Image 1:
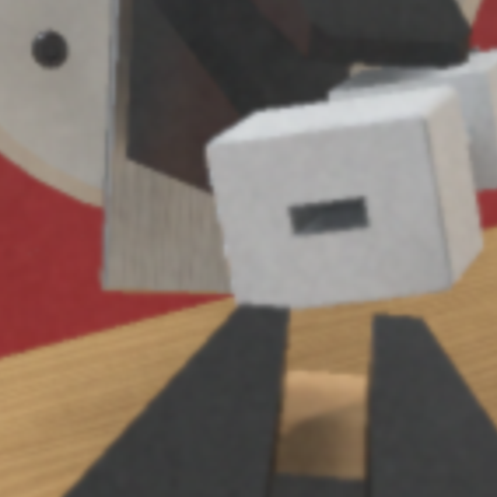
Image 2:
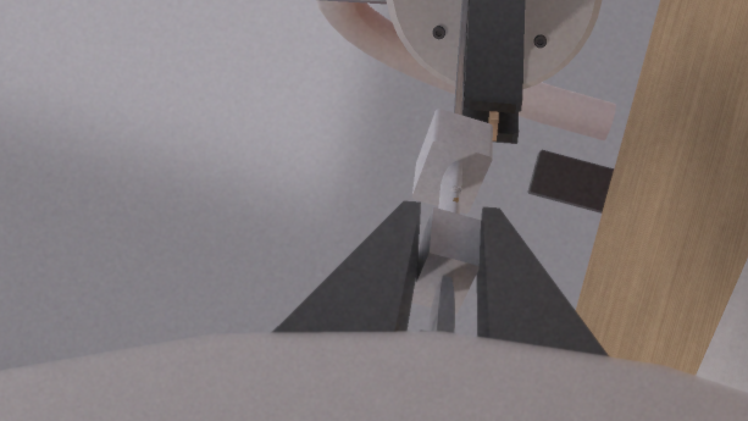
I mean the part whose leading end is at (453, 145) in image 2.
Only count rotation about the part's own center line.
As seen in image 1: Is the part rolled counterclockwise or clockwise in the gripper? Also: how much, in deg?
Counterclockwise, 14.7 deg
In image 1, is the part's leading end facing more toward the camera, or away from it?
Toward
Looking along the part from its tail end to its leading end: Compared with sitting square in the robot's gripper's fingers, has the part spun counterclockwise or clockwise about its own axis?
Clockwise
